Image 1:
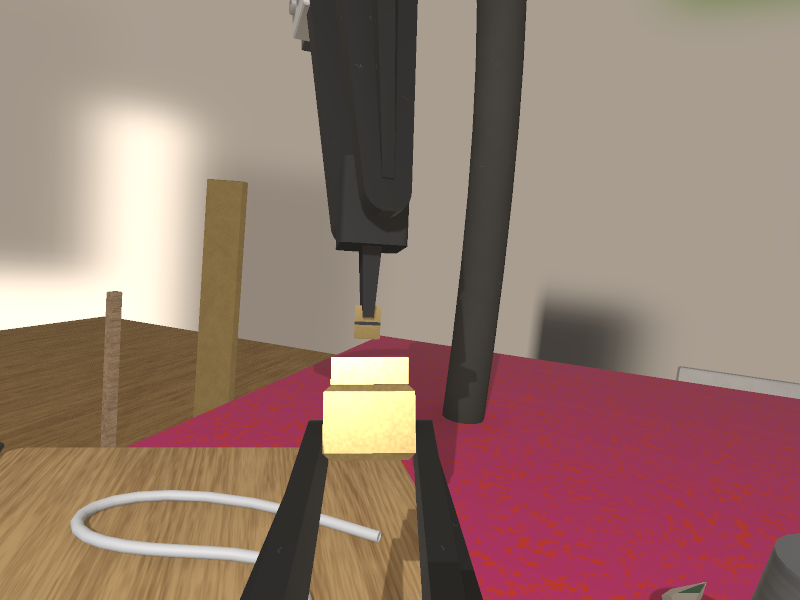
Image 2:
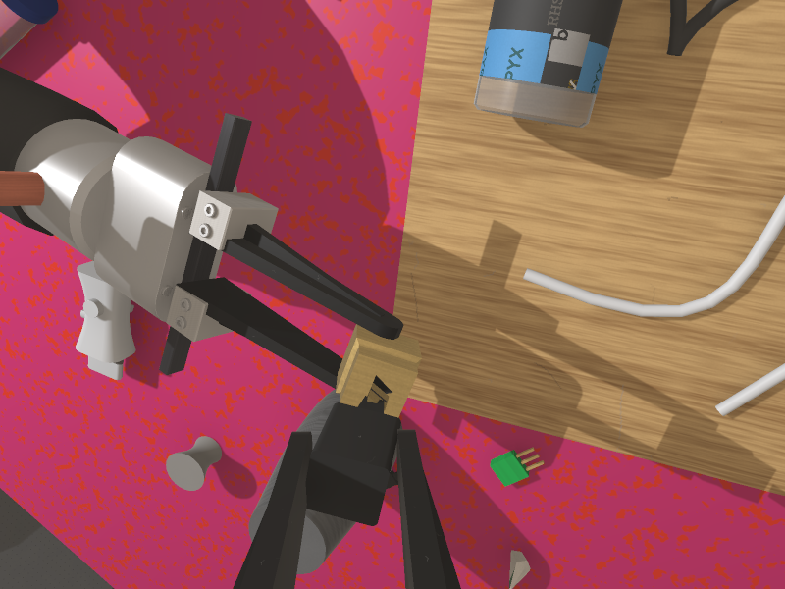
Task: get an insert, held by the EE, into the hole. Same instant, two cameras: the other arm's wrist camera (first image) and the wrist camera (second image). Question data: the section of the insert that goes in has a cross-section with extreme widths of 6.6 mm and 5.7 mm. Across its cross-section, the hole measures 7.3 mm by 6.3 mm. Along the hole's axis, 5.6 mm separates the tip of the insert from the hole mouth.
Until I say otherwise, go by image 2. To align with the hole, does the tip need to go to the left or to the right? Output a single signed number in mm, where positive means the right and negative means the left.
0.5
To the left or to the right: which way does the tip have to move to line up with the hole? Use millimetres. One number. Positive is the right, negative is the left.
0.5
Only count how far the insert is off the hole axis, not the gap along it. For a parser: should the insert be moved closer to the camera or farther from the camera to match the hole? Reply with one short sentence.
It should be moved farther from the camera.
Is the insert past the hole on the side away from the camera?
No
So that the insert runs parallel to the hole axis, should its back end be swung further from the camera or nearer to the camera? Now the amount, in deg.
1° further
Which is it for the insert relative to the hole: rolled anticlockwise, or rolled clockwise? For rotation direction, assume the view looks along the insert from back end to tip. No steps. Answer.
anticlockwise
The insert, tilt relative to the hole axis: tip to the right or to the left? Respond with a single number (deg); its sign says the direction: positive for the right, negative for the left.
10
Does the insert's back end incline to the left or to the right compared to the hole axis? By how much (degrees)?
10° left
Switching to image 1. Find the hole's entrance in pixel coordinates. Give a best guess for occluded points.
(371, 360)
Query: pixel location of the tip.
(366, 338)
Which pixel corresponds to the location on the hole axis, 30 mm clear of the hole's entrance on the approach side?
(371, 249)
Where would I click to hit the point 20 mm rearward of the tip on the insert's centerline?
(369, 261)
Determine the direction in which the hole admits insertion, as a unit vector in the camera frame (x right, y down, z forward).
[0.01, 0.98, -0.20]
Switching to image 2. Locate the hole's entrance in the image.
(378, 388)
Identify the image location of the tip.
(377, 392)
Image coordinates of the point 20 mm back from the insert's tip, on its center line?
(364, 429)
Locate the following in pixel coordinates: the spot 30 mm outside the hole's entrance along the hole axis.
(380, 445)
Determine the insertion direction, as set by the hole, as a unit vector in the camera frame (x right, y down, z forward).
[-0.04, -0.34, 0.94]
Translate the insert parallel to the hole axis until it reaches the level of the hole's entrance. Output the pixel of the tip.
(376, 383)
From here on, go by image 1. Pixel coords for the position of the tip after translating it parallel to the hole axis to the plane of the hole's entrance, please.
(365, 360)
